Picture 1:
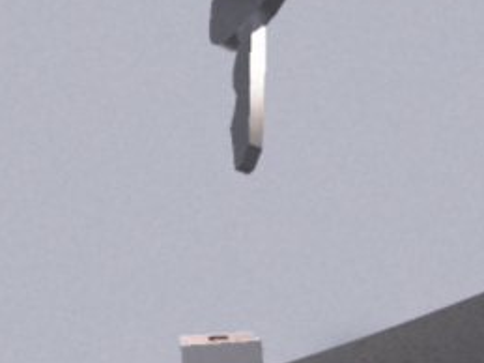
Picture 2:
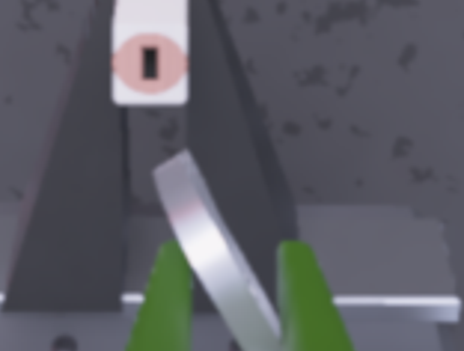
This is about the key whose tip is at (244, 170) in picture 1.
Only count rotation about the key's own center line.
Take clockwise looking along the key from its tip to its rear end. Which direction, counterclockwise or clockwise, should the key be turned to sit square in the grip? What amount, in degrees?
30° counterclockwise

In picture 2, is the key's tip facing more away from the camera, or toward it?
away
